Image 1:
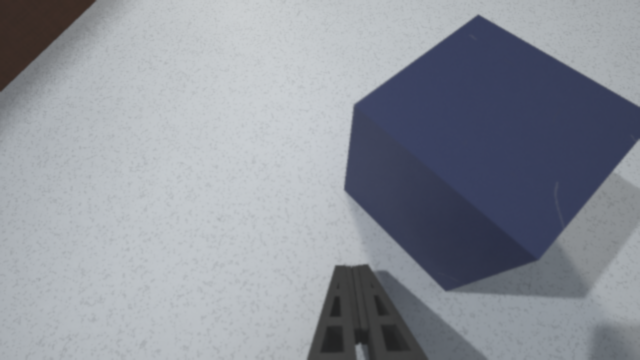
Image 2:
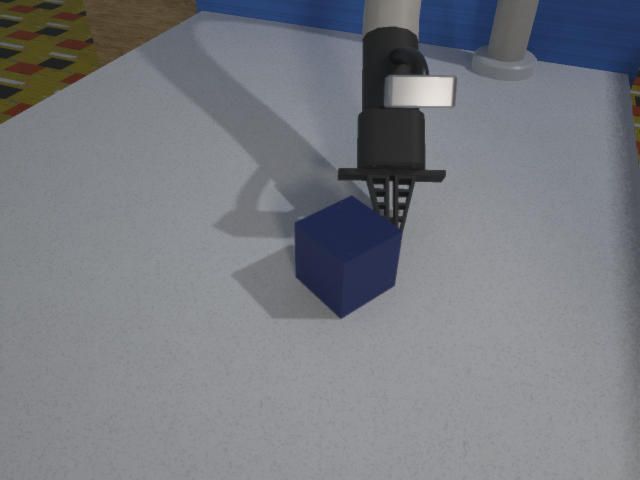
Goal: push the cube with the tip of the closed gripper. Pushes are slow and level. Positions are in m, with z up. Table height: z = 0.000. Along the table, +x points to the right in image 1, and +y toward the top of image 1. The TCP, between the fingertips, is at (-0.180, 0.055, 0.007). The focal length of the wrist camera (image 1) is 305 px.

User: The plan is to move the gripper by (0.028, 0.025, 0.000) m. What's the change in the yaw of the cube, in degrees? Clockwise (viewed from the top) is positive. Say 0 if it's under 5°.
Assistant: 0

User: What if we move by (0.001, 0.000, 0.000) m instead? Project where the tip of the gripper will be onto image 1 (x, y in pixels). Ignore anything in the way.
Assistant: (354, 272)

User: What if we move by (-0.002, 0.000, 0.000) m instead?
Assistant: (345, 272)
